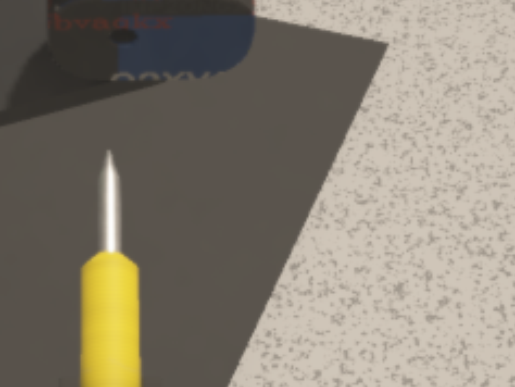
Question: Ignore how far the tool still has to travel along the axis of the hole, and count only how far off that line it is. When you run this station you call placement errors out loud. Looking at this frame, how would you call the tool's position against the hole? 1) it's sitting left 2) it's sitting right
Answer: 1

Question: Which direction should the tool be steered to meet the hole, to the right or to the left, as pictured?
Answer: It should be steered to the right.

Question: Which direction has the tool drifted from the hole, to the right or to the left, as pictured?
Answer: It has drifted to the left.

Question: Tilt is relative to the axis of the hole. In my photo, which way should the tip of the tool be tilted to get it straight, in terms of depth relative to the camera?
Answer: Toward the camera

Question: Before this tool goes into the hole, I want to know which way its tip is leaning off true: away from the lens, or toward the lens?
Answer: Away from the lens
